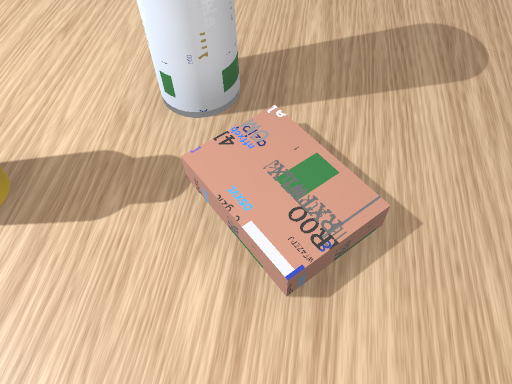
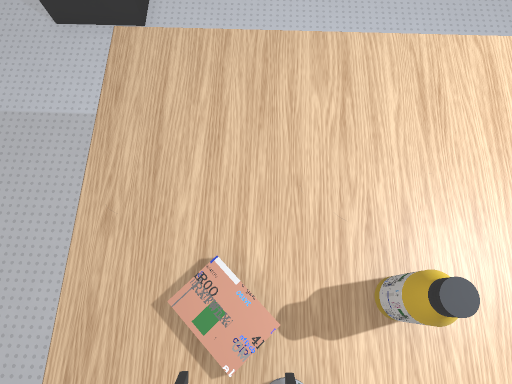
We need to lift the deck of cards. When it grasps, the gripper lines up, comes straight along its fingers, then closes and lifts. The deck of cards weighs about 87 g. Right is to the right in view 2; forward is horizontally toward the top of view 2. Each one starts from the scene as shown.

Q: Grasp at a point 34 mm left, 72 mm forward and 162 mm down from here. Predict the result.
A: It slips out as the fingers close.

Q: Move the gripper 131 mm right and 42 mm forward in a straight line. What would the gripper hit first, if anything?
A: Nothing
